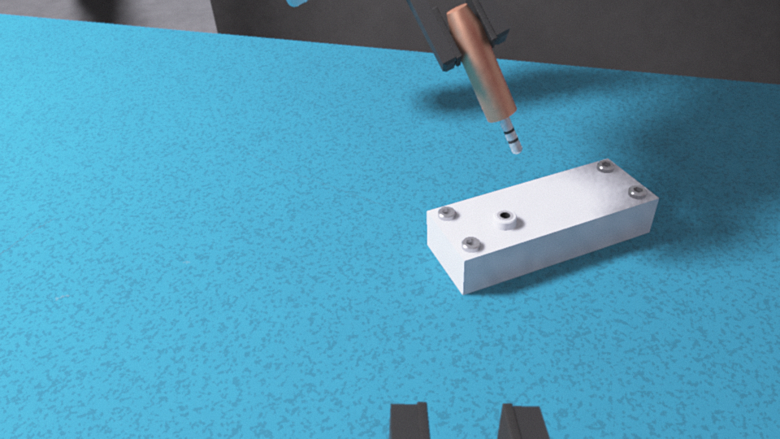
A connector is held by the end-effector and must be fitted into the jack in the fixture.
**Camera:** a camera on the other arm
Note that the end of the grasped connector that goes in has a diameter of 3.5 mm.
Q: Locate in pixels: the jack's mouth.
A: [505, 215]

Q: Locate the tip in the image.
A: [518, 151]

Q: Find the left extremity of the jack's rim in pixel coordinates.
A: [499, 214]

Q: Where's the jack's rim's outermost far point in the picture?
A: [505, 212]

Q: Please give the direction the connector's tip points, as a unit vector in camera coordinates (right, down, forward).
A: [0.45, 0.81, 0.39]

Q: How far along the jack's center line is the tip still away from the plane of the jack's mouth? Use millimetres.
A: 27.5 mm

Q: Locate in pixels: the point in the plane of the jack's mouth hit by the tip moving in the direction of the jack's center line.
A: [511, 217]

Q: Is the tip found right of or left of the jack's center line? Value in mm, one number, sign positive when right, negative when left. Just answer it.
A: 2.3

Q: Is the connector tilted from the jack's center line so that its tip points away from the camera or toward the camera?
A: Toward

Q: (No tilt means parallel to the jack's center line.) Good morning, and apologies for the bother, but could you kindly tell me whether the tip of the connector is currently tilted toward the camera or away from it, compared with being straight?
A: Toward

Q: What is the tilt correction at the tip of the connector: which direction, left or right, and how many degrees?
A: Left, 26°

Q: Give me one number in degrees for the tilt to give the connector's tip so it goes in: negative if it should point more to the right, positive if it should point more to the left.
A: +26°

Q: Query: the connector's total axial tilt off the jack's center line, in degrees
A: 27

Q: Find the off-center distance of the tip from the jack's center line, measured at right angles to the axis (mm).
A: 2.5
